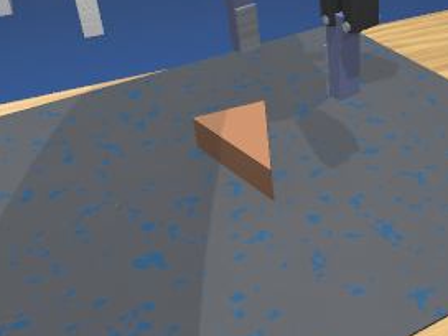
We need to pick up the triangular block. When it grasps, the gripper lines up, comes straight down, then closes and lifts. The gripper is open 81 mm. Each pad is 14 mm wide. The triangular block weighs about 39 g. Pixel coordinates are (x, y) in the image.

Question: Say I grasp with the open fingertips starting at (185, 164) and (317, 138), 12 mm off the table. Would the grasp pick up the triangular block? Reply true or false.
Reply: true
